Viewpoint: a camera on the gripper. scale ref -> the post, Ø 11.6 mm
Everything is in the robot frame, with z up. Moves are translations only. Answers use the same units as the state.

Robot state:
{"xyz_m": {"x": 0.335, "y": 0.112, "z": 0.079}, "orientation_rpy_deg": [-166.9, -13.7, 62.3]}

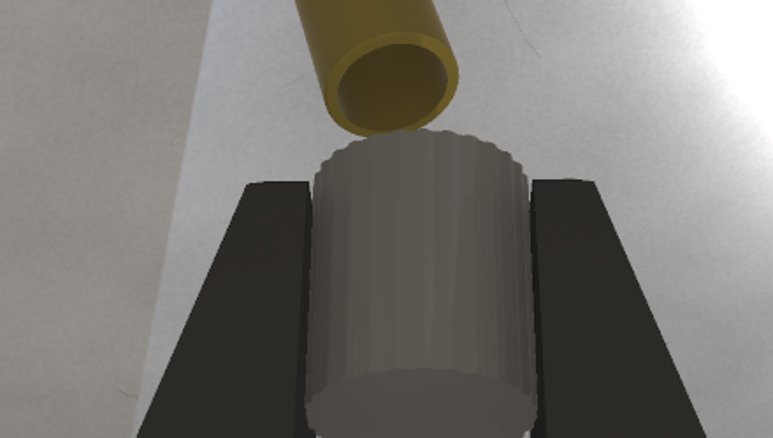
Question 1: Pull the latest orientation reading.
[-166.9, -13.7, 62.3]

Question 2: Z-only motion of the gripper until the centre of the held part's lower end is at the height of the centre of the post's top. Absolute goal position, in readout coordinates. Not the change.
{"x": 0.335, "y": 0.112, "z": 0.070}
